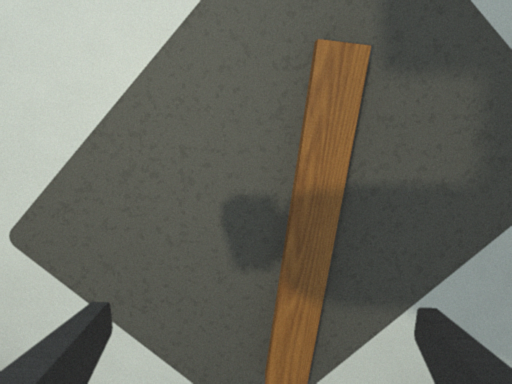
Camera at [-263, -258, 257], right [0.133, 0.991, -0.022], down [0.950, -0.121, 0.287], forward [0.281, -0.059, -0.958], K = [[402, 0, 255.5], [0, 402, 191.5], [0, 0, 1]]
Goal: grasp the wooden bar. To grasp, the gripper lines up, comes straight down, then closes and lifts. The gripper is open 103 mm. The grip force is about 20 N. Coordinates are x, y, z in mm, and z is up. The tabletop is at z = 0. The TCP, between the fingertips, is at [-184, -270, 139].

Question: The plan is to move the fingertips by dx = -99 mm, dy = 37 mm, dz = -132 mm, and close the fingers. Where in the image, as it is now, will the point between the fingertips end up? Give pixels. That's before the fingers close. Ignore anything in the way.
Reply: [305, 30]

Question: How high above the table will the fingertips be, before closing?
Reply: 7 mm

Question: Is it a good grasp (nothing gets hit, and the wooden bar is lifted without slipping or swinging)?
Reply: No.
